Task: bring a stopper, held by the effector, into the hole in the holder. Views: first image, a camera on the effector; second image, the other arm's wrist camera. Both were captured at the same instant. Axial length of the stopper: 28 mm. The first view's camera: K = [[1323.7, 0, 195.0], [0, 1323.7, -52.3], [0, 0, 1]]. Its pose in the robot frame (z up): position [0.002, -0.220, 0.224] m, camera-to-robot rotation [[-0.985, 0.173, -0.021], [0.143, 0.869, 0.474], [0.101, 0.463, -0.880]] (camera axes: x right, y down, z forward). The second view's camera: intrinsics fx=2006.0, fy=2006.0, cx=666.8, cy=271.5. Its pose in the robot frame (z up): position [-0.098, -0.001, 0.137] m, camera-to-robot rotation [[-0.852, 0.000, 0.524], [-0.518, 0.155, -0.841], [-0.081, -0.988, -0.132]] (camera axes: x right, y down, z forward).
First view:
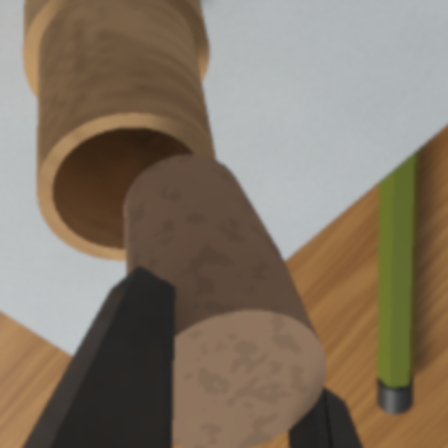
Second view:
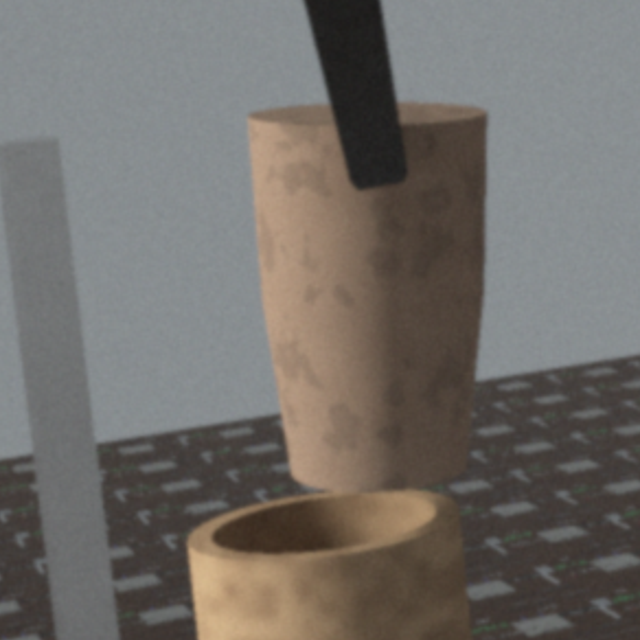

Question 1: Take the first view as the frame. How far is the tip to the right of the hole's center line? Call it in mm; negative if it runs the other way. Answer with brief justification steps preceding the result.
Tip at (183, 204), hole at (129, 189)
Gap along the axis ≈ 4.8 mm
Pushed straight in, it lands at (179, 178)
Its miss has a component of 51.2 px right
Scale that way ≈ 8.43 px/mm
Offset = 51.2 / 8.43 = 6.1 mm
Answer: 6.1

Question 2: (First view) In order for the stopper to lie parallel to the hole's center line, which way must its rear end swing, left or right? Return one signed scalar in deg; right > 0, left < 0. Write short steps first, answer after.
Tip at (183, 204)
20 mm back along its center line: (218, 324)
If it were straight, that would be at (201, 327)
The difference has a component of 17.4 px right
At about 9.77 px/mm, that's 17.4 / 9.77 = 1.8 mm
Its rear end leans asin(1.8 / 20) = 5° that way, so its tip points left
Answer: -5

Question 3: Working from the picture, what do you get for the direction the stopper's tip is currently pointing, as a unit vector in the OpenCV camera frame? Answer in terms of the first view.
[-0.19, -0.45, 0.88]

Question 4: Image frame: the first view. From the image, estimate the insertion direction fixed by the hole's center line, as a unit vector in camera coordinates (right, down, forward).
[-0.10, -0.46, 0.88]

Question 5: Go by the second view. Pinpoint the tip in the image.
(379, 468)

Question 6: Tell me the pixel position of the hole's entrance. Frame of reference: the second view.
(324, 522)

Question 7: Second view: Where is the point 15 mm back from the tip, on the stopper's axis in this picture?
(373, 283)

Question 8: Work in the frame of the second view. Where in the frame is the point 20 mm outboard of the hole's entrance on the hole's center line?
(298, 280)

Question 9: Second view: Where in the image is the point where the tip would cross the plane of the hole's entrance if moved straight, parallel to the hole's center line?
(385, 526)
